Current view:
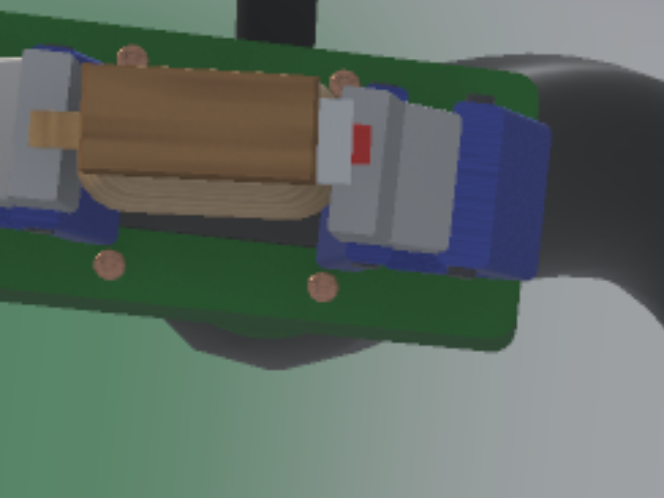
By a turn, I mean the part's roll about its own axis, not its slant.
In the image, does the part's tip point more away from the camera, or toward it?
Toward
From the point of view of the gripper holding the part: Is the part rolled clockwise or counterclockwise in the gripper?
Clockwise
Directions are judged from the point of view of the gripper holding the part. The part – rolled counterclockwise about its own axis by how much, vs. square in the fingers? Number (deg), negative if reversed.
-4
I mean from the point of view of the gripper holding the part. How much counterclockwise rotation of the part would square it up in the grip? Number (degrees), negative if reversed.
4
